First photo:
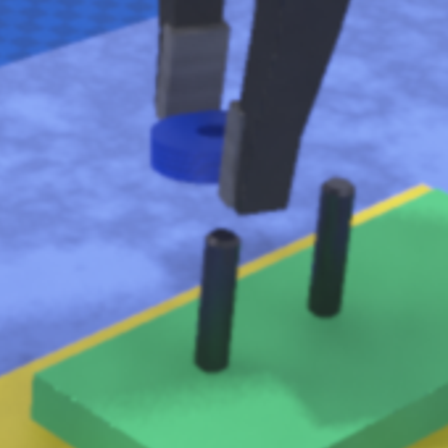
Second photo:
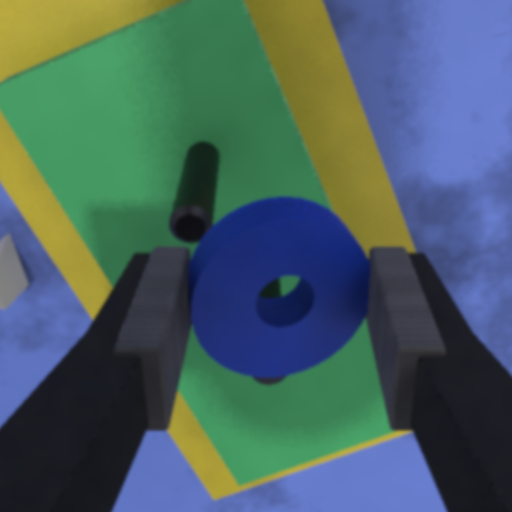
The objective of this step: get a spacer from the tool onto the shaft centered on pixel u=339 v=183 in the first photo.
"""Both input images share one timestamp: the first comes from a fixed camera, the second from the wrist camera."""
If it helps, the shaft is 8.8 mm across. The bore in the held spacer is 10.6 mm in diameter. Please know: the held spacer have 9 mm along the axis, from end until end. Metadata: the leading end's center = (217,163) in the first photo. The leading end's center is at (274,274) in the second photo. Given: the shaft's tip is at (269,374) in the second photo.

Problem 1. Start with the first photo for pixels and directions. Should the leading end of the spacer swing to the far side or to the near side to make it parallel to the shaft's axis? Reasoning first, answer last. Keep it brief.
If it were straight, the spacer would be seen about 62° from end-on
It's seen about 71° from end-on
Its rear end leans 71 - 62 = 9° to the far side, so its leading end points to the near side
So: far side

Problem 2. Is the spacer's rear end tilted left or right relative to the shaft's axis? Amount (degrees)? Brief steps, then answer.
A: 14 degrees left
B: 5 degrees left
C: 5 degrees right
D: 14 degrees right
Leading end at (217,163)
10 mm back along its center line: (217,125)
If it were straight, that would be at (220,127)
The difference has a component of 3.8 px left
At about 4.14 px/mm, that's 3.8 / 4.14 = 0.9 mm
Its rear end leans asin(0.9 / 10) = 5° that way, so its leading end points right
So: B

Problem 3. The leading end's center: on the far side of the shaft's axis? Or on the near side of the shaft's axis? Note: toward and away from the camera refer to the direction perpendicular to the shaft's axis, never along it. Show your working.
The first photo: leading end at (217,163), shaft at (339,183)
The second photo: leading end at (274,274), shaft at (269,374)
Let g be the gap along the axis, d the offset away from the first photo's camera, and s the offset to the right in the first photo
s ≈ -30.1 mm
In the first photo it looks 1.5 mm out along the axis: 0.88 g + 0.48 d + 0.01 s = 1.5
In the second photo it looks 1.8 mm across the axis (right is positive): 0.87 d - 0.5 s = 1.8
Solving: g = 10.4 mm, d = -15.2 mm
So: near side
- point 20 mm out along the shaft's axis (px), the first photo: (347,112)
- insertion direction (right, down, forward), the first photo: [0.00, 0.87, 0.50]
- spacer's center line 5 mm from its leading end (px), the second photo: (280,290)
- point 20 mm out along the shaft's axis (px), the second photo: (274,450)
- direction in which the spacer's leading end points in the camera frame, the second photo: [-0.24, -0.35, 0.91]
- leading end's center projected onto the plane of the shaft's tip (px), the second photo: (271,245)
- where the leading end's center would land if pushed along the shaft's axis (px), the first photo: (213,199)

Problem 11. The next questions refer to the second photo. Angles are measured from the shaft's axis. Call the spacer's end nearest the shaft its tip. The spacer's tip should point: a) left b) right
b

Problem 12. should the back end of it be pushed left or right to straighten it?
left
